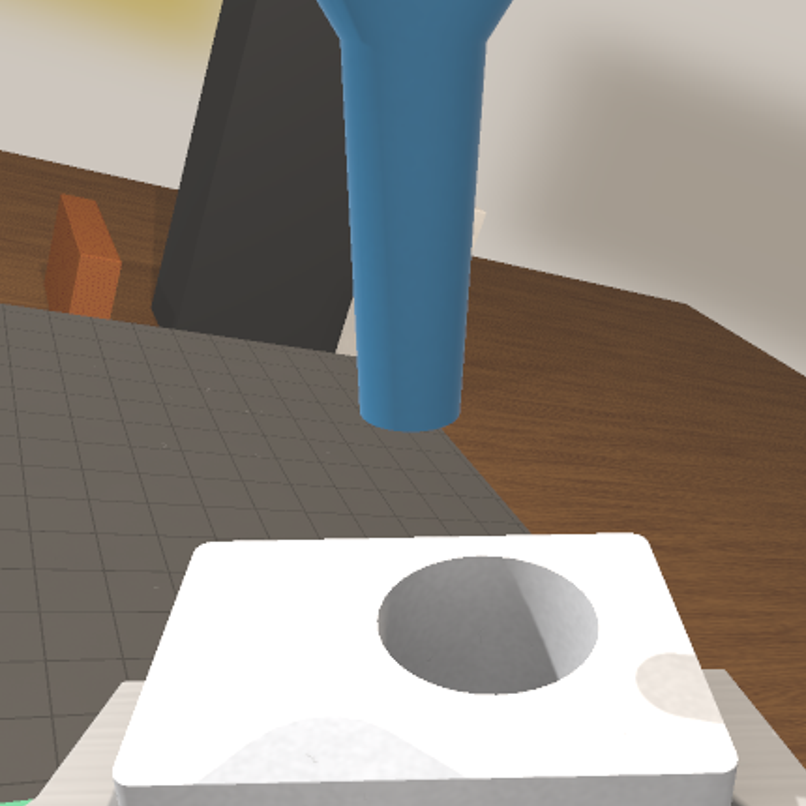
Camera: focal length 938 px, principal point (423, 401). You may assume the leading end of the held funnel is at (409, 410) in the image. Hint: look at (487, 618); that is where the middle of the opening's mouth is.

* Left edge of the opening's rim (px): (377, 617)
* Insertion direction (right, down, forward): [0.02, 0.91, 0.41]
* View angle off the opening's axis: 52.6°
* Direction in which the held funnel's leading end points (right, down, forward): [-0.01, 0.92, 0.39]
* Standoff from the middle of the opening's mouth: 21.8 mm
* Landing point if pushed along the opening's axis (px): (415, 643)
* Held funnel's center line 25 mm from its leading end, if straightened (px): (401, 58)
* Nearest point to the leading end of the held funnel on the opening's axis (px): (490, 391)
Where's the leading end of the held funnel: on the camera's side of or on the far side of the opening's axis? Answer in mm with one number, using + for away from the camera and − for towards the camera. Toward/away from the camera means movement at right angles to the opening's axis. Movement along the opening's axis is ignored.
-3.5
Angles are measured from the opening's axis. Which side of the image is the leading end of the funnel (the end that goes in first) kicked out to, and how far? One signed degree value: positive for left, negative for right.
1.7°
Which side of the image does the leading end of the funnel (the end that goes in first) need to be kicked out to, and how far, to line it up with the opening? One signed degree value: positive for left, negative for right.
-1.7°
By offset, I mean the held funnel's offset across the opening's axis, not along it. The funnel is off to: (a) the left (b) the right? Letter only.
a
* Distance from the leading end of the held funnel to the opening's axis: 7.1 mm
